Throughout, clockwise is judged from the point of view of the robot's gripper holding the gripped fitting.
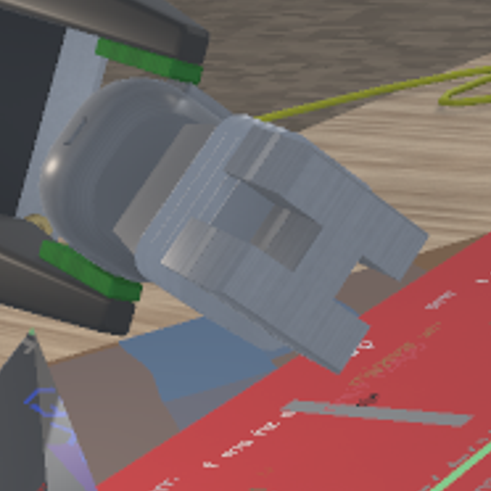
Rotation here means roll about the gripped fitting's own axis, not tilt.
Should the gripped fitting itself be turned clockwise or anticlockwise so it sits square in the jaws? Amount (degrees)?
20.3 degrees clockwise
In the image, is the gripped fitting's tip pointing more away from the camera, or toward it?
Toward
